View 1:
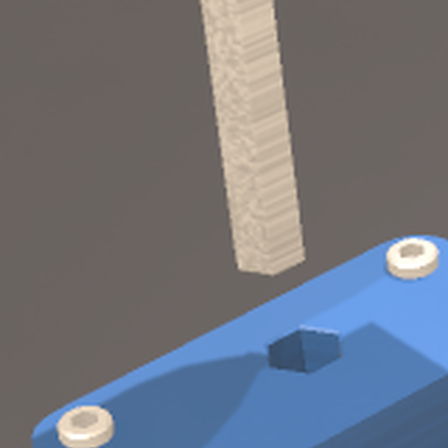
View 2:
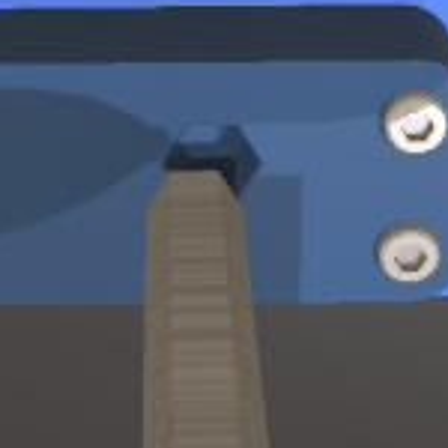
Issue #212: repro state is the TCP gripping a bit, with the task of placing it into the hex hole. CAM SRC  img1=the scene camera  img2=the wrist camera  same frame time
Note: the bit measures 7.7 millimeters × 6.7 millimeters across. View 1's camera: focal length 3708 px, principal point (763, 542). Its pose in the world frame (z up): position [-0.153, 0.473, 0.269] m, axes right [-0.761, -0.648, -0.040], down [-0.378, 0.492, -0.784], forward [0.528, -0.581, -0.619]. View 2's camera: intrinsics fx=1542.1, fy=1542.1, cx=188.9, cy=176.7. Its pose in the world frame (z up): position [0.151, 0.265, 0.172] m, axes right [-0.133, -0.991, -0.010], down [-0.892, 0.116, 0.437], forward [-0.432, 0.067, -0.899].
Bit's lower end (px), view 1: (270, 258)
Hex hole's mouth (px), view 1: (304, 349)
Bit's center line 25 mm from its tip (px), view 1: (241, 40)
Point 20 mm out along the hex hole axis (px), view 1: (281, 185)
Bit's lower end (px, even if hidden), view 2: (194, 206)
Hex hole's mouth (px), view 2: (212, 164)
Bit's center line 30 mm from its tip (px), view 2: (203, 413)
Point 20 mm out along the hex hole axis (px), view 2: (213, 277)
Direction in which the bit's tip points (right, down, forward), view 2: [-0.02, -0.42, 0.91]
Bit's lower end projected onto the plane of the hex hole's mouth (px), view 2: (195, 148)
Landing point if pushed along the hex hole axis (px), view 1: (283, 348)
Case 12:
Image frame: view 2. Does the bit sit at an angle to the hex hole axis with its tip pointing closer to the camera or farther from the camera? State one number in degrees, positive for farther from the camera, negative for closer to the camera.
1
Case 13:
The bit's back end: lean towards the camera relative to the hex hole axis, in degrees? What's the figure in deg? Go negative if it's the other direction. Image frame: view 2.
1
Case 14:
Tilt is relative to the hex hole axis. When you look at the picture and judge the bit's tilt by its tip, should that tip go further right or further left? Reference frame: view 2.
The tip should go further right.
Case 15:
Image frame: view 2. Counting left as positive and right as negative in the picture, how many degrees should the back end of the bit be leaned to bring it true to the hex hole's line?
2°
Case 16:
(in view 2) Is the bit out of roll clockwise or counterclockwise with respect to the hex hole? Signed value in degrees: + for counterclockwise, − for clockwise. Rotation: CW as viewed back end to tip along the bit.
0
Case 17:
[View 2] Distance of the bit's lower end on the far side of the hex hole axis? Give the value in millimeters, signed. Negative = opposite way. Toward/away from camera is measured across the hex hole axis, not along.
-1.6
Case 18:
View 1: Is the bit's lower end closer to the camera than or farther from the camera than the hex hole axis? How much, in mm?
Farther, 0.5 mm
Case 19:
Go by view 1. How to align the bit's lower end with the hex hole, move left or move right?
Right
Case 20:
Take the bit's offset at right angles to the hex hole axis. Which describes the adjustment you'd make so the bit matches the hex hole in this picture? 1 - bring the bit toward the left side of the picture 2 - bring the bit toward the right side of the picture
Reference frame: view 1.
2
